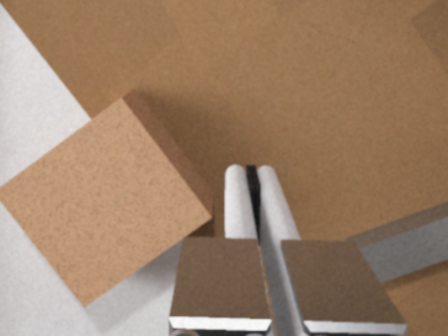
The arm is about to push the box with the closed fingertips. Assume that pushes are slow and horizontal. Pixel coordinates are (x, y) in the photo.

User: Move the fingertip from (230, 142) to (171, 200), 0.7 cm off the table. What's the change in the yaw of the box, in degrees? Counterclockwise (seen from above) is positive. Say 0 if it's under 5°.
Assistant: -24
